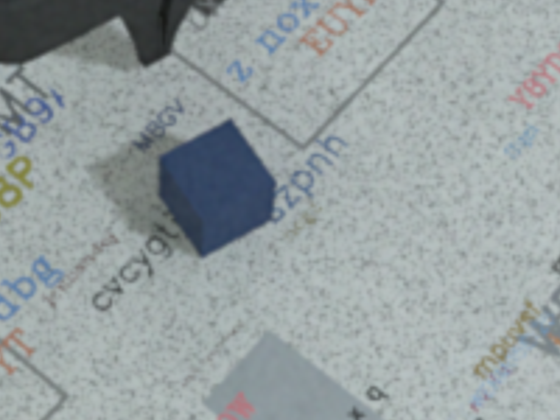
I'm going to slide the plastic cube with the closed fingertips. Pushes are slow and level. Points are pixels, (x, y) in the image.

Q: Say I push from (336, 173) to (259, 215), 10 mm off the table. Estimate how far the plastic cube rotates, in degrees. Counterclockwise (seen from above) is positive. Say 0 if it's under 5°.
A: -28
